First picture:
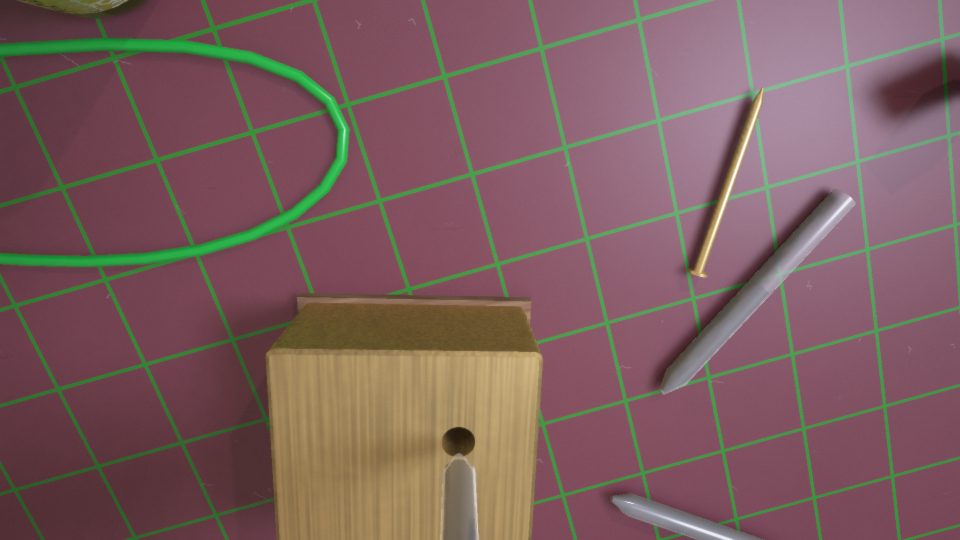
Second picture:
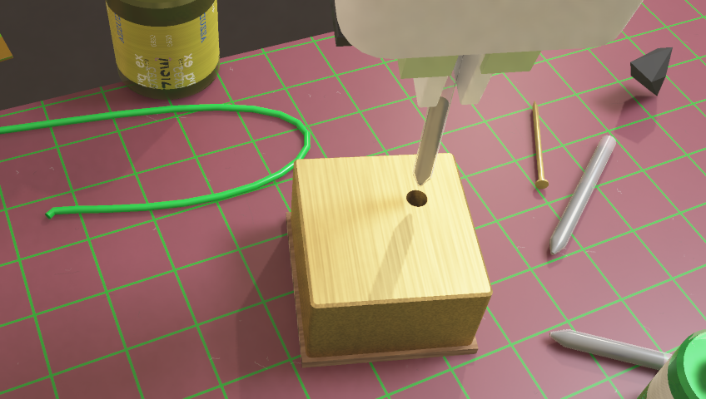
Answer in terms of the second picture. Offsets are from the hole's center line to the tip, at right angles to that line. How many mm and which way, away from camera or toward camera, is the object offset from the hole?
0.7 mm away from the camera.
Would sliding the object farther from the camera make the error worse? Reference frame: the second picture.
Yes
